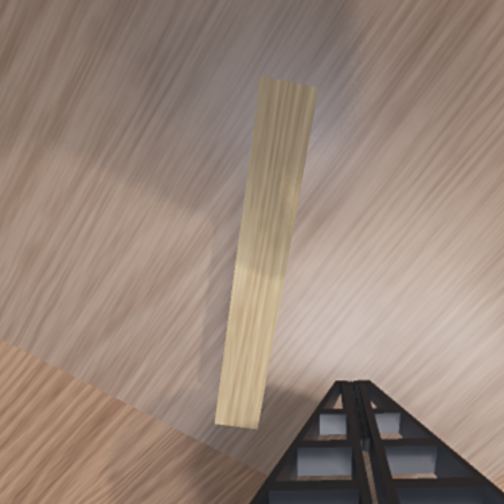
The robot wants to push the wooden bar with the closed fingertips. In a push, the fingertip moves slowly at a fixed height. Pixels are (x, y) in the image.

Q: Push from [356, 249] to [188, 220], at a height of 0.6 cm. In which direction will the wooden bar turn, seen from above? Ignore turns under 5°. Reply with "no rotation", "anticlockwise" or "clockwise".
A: anticlockwise
